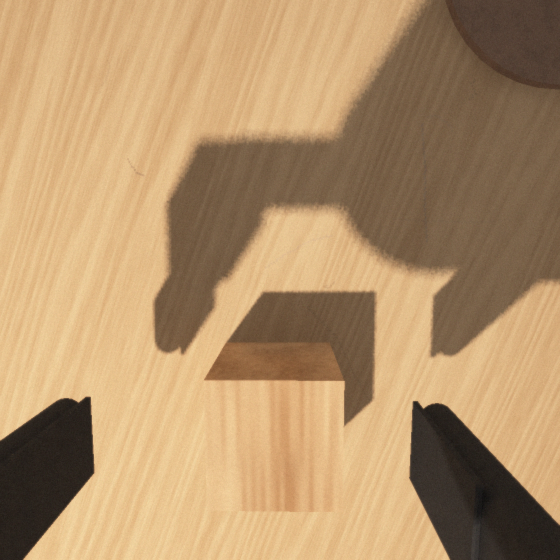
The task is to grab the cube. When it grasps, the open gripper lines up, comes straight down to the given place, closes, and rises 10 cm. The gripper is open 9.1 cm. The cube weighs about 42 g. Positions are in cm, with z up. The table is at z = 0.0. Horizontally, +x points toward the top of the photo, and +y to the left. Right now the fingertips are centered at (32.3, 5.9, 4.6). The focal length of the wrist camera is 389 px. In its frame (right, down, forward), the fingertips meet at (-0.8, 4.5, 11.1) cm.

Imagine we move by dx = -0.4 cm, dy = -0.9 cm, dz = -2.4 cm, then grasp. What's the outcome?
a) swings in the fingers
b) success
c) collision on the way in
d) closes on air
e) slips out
b

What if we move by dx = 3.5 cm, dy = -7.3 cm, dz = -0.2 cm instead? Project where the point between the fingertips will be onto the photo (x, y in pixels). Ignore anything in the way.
(513, 318)

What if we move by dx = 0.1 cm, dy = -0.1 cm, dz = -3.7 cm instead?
(261, 385)

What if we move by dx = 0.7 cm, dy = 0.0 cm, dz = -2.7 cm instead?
(257, 378)

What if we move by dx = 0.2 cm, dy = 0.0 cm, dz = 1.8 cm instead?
(243, 468)

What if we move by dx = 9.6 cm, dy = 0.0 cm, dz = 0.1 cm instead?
(247, 85)

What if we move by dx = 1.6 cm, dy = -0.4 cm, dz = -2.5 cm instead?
(269, 355)
